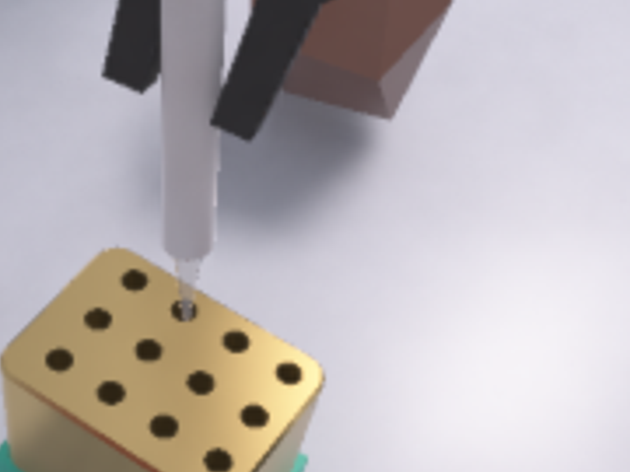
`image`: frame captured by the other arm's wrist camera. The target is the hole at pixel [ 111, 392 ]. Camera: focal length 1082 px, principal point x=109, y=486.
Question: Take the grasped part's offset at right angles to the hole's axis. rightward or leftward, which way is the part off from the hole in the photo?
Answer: rightward
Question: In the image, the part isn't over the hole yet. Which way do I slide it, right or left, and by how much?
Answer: Left, 16 mm
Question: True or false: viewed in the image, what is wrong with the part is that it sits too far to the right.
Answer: True
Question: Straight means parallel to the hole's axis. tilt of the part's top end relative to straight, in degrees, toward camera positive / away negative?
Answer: -8°
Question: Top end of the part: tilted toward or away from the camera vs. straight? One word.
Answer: away
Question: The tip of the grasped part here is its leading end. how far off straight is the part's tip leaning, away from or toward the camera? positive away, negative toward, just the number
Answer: -8°
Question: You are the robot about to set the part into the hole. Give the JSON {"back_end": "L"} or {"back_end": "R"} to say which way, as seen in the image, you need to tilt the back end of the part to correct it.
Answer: {"back_end": "R"}
